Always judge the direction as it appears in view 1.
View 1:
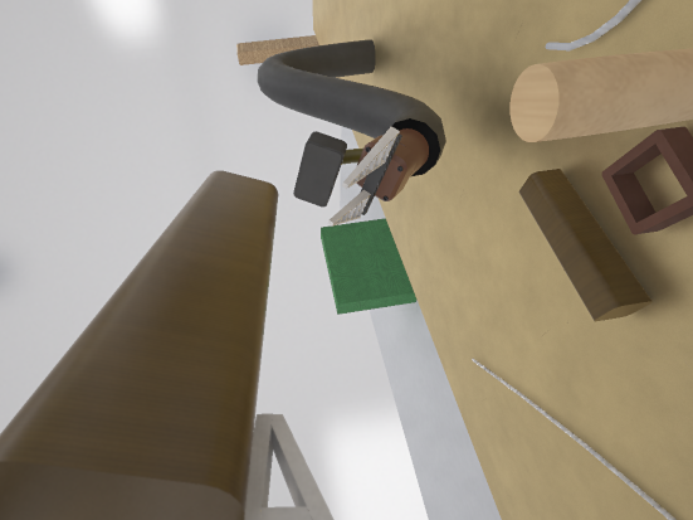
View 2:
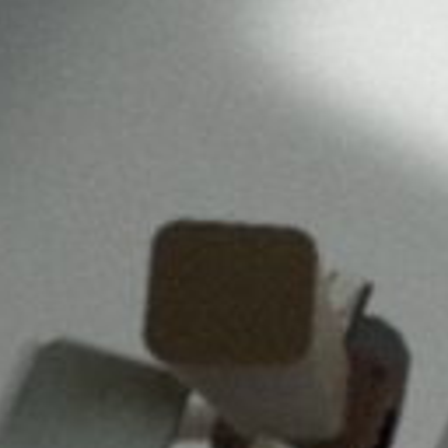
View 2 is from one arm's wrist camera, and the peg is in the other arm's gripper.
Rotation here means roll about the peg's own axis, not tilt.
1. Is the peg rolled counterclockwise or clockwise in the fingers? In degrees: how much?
16 degrees clockwise
